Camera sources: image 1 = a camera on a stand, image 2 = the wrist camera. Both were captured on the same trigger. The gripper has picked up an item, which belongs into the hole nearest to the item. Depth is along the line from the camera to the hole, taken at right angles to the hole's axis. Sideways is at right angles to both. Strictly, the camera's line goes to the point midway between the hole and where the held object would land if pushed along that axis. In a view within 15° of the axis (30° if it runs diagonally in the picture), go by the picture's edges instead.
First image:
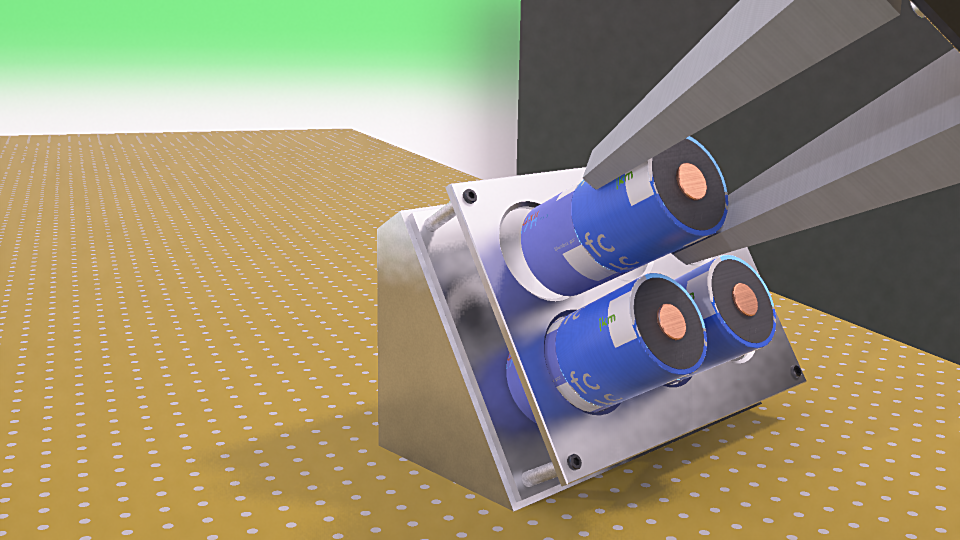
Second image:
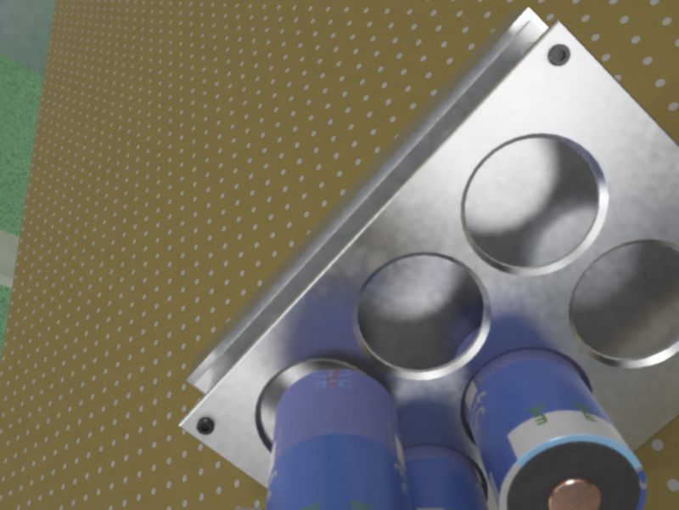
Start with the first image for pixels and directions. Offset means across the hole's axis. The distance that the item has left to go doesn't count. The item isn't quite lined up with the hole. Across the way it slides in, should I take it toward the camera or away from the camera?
toward
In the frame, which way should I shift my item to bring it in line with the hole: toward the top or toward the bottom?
top
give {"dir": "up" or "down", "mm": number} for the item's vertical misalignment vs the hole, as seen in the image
{"dir": "down", "mm": 3}
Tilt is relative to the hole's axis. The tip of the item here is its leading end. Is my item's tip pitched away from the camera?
Yes.
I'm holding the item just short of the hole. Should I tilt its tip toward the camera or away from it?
Toward the camera.
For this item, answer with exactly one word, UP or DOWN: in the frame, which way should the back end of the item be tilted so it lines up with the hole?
UP
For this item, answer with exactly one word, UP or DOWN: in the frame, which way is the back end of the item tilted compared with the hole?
DOWN
